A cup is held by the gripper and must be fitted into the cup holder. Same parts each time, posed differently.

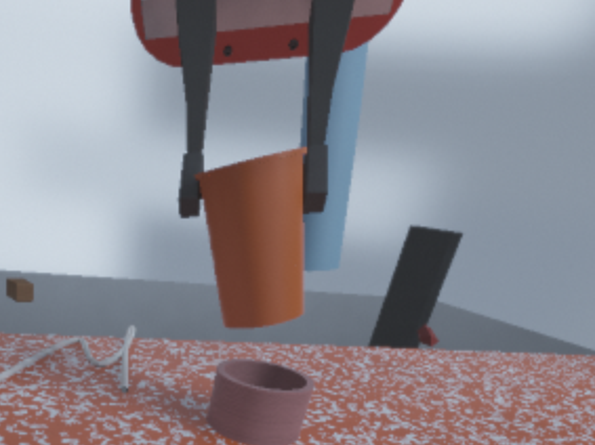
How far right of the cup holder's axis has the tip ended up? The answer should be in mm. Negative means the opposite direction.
-7
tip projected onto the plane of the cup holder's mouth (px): (250, 370)

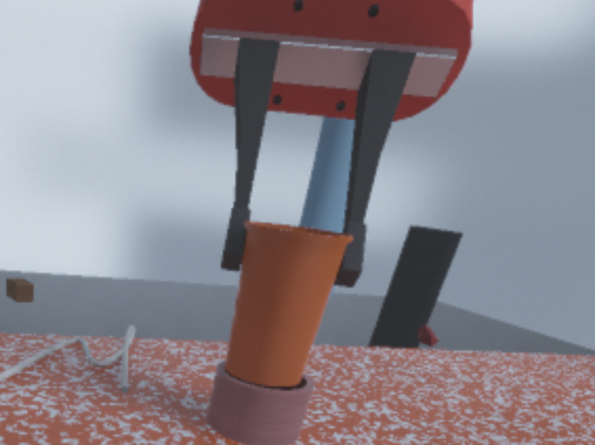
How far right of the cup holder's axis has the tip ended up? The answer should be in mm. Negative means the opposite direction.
-2
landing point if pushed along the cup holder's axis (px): (261, 374)

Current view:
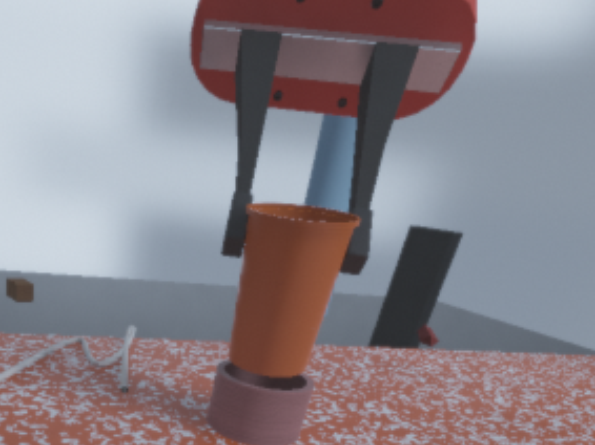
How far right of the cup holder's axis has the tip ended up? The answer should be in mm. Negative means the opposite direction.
-1
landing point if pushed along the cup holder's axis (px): (262, 375)

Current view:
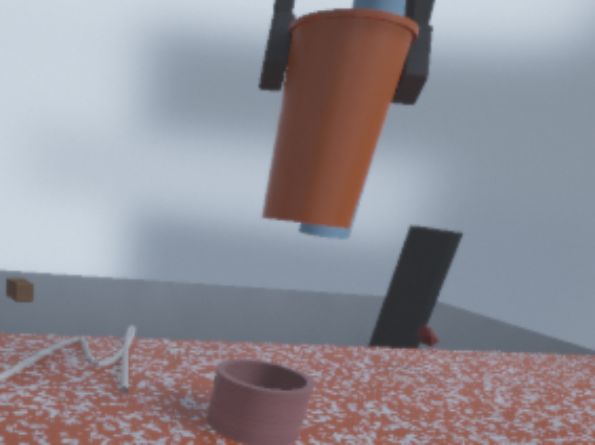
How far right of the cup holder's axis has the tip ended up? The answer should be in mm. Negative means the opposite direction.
1
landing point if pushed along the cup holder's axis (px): (266, 374)
